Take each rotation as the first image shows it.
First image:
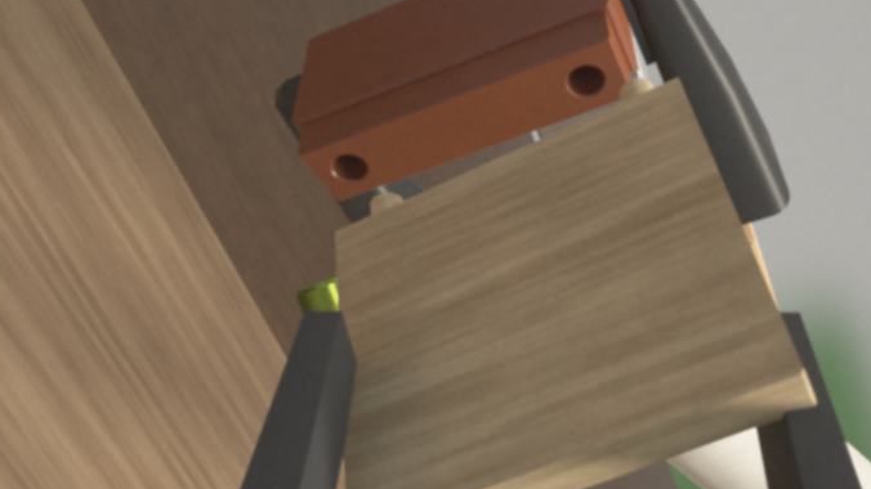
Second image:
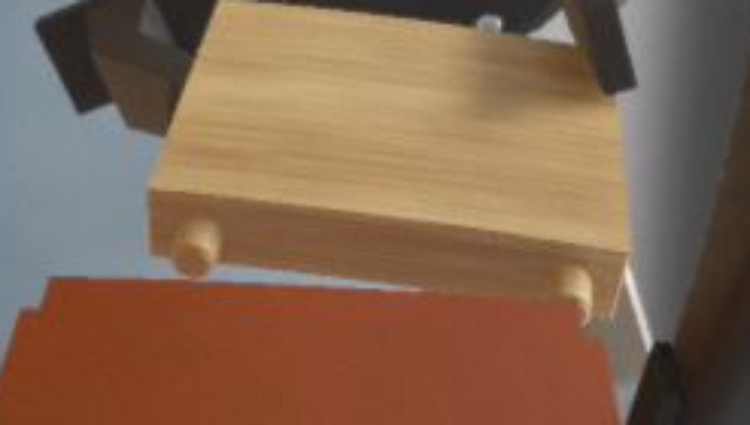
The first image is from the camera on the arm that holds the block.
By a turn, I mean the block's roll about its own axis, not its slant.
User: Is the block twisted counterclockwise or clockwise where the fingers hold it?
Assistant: Counterclockwise
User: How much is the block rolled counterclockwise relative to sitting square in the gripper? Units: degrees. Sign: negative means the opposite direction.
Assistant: 23.4
